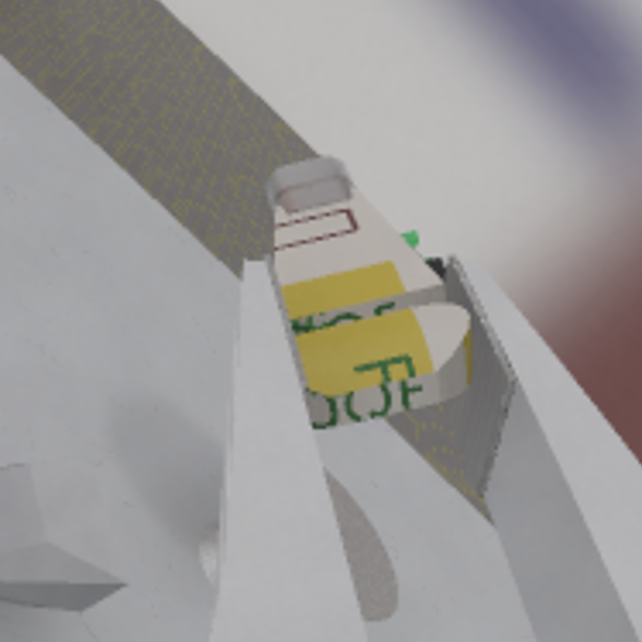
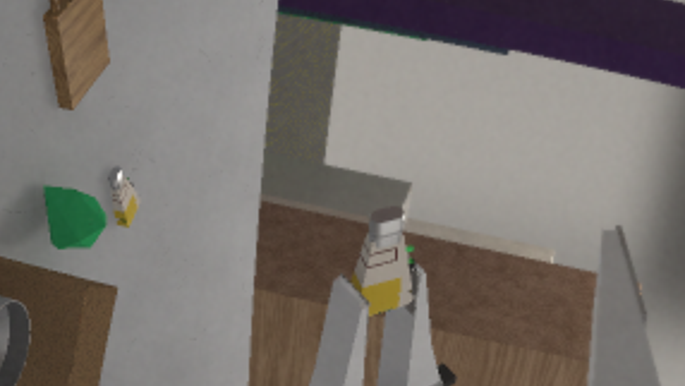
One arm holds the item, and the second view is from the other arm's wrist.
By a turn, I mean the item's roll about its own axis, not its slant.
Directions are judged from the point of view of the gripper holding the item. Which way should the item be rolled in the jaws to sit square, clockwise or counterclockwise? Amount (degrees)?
Clockwise, 16 degrees

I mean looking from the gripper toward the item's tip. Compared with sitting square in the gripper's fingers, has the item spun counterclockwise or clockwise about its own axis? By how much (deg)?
Counterclockwise, 16 degrees

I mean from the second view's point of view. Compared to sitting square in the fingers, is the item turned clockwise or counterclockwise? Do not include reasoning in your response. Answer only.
Clockwise

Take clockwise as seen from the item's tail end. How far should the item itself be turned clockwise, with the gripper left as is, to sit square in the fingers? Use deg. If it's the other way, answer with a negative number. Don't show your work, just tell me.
16
